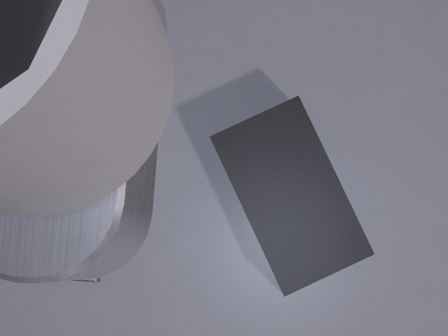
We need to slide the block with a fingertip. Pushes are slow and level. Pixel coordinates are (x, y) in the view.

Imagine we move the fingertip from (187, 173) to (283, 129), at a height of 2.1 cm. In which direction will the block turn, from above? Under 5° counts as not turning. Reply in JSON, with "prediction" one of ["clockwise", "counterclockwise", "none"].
{"prediction": "clockwise"}
